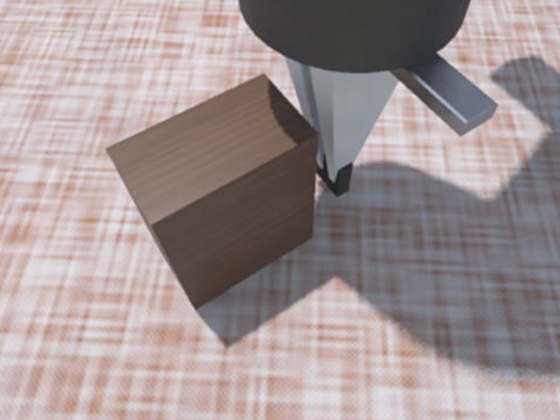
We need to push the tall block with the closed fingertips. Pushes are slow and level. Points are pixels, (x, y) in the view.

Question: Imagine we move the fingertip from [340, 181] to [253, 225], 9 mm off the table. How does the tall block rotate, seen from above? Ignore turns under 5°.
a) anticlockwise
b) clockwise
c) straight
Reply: c
